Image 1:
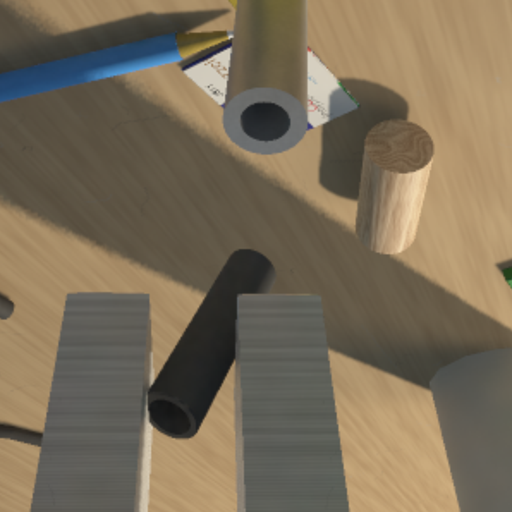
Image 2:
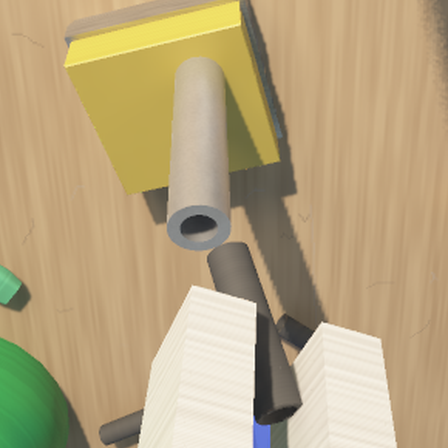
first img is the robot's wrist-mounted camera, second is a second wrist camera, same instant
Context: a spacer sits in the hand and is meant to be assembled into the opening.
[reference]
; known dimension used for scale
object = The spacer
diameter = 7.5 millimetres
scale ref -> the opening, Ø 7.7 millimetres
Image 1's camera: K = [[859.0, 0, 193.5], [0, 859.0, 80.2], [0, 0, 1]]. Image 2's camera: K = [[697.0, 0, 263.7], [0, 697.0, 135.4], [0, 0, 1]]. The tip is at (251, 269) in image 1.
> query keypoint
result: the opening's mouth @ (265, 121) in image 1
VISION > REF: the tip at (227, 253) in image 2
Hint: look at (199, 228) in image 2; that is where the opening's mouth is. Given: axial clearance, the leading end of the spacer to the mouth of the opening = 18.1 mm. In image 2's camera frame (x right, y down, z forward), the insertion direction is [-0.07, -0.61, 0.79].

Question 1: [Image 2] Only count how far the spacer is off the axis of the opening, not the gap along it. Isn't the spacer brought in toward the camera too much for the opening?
Yes

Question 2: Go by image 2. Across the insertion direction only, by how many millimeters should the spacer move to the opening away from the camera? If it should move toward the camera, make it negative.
+12.0 mm

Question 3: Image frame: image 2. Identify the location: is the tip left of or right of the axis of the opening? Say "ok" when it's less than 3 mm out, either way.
right

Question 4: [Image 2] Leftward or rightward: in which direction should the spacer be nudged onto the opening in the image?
Leftward

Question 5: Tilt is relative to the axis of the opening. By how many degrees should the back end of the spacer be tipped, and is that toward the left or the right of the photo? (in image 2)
14°, toward the left.

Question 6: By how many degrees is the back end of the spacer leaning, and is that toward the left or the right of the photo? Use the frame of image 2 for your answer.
14°, toward the right.

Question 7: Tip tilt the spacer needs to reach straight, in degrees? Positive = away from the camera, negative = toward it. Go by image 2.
+12°

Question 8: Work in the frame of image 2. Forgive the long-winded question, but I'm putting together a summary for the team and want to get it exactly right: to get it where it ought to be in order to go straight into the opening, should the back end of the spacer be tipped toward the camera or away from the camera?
Toward
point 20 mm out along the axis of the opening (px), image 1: (259, 214)
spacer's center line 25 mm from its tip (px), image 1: (180, 397)
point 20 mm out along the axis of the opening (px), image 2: (198, 308)
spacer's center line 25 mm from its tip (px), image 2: (273, 394)
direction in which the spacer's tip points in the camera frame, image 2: [-0.31, -0.74, 0.60]
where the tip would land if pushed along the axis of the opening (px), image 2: (225, 183)
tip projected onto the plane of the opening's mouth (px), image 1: (257, 185)

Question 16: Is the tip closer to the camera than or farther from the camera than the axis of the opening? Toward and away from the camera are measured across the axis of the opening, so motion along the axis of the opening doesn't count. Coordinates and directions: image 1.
farther

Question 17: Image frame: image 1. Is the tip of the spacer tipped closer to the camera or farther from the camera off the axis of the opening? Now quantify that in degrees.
farther, 6 deg

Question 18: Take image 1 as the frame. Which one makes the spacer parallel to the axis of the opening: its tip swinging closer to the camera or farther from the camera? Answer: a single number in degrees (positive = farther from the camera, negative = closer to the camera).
-6

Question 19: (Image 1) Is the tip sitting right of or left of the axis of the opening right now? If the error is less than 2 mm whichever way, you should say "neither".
neither

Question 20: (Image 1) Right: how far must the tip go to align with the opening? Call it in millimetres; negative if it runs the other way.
0.6
